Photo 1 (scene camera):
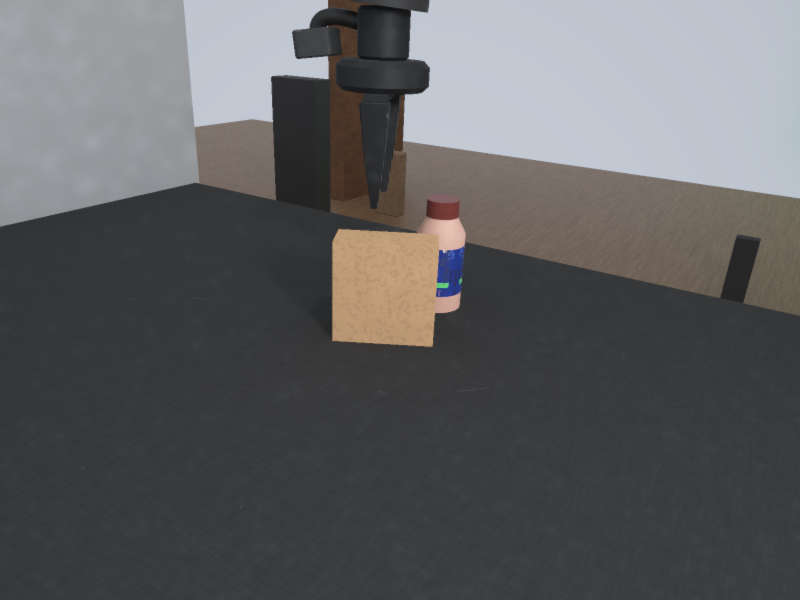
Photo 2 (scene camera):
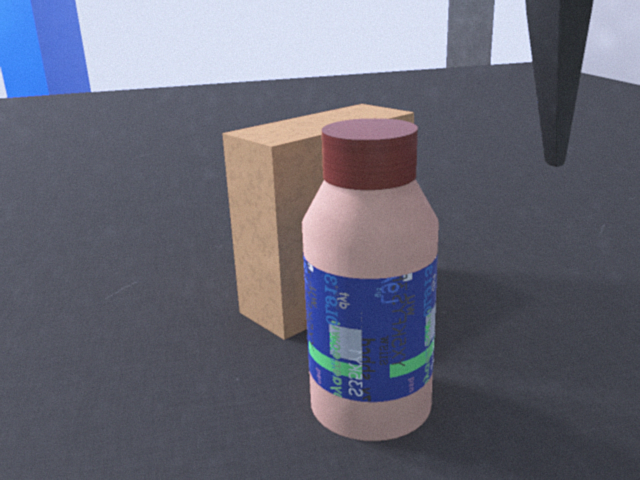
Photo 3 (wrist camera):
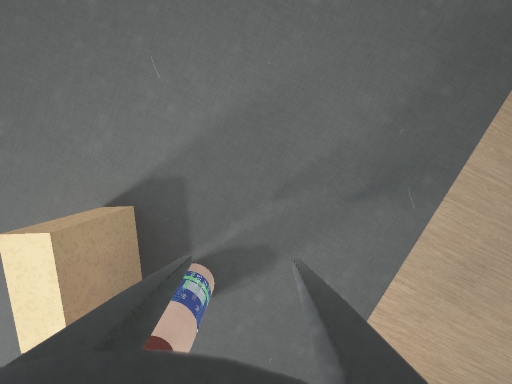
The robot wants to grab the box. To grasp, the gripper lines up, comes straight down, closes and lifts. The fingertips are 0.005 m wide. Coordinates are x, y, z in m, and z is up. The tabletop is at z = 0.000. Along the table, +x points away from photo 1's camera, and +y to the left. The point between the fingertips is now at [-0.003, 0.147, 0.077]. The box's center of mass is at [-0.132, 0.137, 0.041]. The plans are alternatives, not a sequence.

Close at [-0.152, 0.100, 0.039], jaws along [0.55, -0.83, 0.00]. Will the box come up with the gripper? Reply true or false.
false

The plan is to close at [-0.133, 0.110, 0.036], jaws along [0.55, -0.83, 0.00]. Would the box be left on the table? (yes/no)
yes

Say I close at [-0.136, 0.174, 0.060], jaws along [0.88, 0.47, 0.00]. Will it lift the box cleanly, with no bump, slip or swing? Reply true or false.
false

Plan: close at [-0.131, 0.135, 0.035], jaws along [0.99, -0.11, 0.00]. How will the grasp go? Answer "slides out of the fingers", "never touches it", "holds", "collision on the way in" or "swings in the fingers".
holds

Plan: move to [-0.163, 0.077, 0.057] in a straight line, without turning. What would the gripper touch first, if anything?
The box

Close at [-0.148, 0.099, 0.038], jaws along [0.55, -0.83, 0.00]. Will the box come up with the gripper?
No.
